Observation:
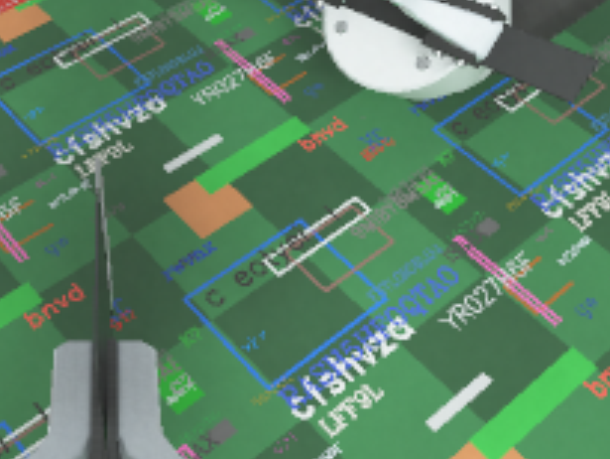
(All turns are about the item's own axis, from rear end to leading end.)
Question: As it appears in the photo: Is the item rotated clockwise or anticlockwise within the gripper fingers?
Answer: anticlockwise
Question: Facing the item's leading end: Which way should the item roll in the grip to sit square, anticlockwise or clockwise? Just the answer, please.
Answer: anticlockwise
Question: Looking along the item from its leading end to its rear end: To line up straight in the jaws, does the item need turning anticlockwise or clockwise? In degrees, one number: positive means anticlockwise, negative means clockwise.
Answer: 5
